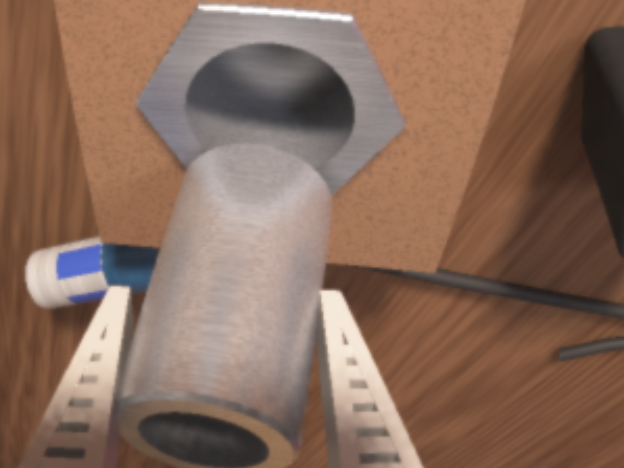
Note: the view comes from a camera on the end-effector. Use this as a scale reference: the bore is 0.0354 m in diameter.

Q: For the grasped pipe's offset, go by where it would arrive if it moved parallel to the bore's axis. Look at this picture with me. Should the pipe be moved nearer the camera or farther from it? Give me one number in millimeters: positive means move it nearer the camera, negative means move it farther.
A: +24 mm
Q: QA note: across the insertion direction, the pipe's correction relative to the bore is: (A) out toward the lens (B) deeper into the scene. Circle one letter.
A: A
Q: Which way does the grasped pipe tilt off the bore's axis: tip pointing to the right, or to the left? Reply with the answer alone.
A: Right
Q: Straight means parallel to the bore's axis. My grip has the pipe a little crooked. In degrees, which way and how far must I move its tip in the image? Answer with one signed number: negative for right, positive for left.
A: 4°
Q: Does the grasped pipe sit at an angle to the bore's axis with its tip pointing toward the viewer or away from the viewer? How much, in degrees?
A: Toward, 1°
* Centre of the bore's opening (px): (269, 114)
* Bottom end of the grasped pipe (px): (256, 200)
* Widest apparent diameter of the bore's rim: 170 px
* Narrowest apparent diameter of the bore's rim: 132 px
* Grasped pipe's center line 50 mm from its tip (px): (213, 395)
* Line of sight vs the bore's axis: 39°
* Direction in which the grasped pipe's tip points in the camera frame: [0.17, -0.79, 0.59]
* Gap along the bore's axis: 2 mm
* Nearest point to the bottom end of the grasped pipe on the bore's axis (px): (268, 121)
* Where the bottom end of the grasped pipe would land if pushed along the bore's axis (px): (257, 193)
